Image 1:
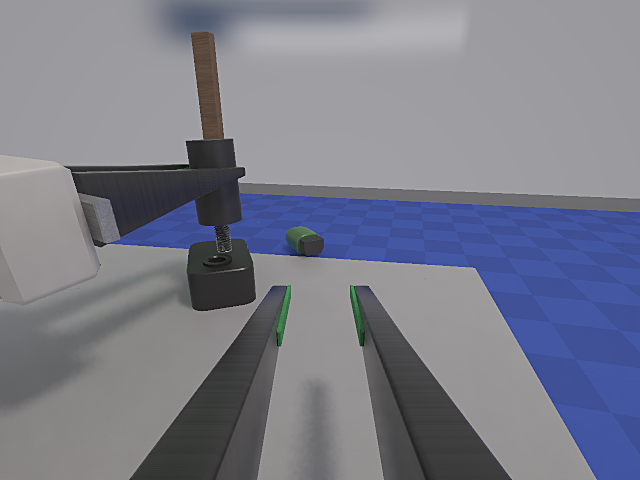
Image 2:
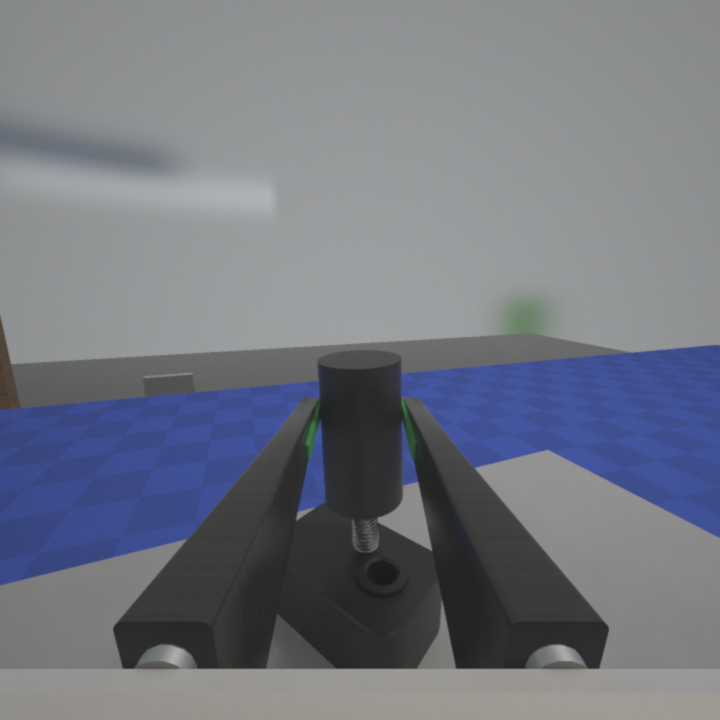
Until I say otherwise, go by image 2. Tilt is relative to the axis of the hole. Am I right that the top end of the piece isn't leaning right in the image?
Yes

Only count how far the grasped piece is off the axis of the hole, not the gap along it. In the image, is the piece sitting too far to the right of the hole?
No

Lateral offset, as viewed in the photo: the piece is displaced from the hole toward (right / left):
Left

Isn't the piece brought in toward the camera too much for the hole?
No
